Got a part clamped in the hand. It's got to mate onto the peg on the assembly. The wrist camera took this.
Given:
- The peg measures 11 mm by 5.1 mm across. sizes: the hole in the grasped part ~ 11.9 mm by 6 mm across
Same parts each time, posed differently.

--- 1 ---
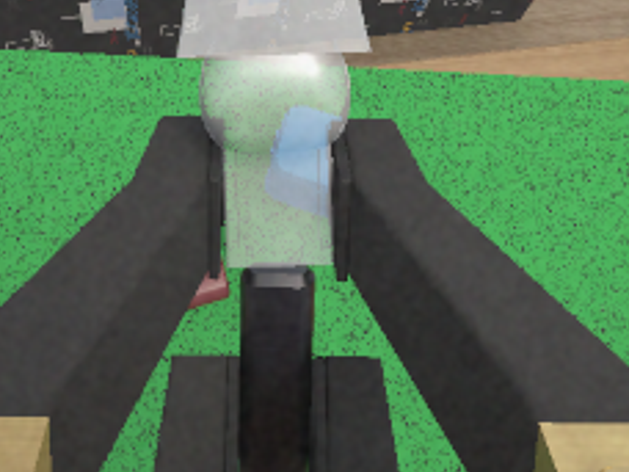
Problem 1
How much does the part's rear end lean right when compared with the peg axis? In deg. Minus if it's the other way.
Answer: -3
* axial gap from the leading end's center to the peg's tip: 3.9 mm

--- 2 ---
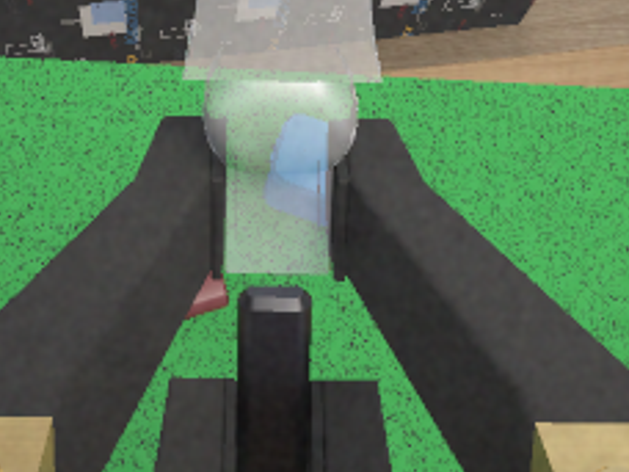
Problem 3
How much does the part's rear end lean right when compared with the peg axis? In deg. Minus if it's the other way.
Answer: 0
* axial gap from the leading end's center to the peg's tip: 6.2 mm

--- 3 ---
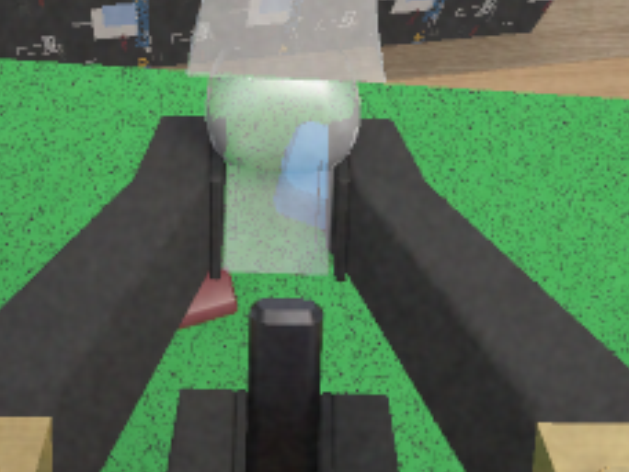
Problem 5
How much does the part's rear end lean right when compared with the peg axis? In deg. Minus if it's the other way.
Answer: 1
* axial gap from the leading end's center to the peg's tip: 8.3 mm

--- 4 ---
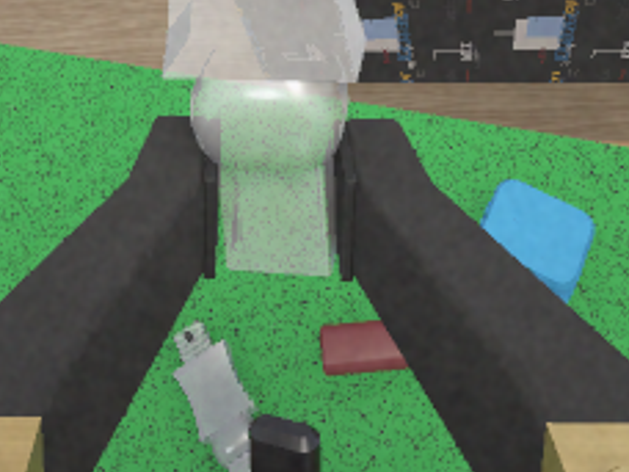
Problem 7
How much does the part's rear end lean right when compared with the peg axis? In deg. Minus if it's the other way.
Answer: -3
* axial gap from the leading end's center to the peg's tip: 27.3 mm

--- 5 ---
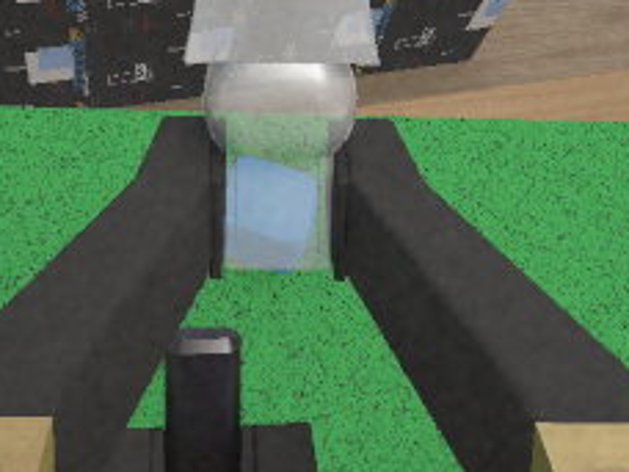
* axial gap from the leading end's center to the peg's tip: 10.4 mm

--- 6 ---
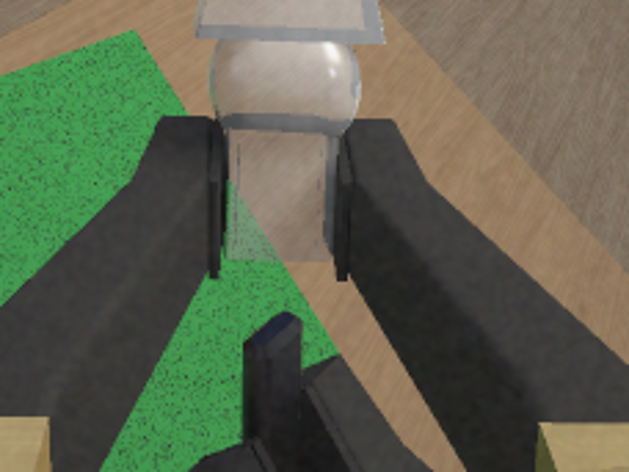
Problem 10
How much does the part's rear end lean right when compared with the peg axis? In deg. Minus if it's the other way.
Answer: 1
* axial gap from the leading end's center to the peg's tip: 13.3 mm

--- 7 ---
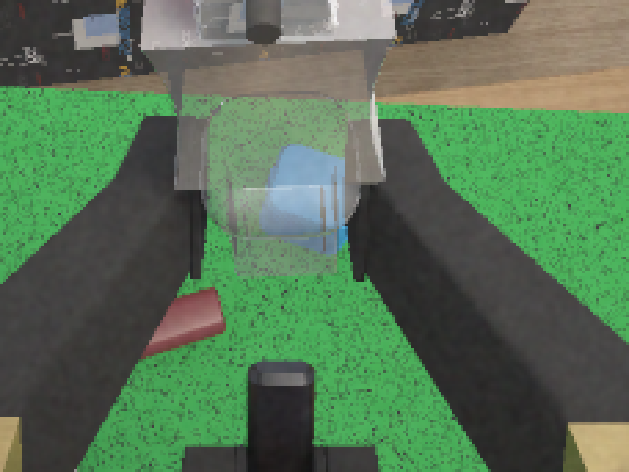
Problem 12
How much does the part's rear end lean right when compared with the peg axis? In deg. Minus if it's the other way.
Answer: -3
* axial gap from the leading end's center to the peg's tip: 23.0 mm

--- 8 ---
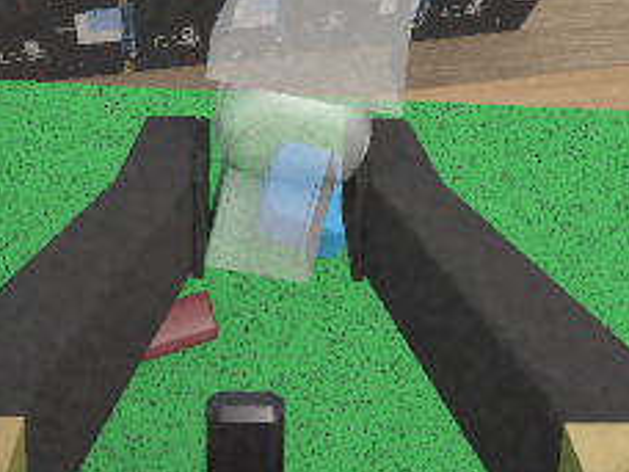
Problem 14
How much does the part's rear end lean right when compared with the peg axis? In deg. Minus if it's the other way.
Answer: 11
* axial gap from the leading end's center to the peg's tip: 13.7 mm
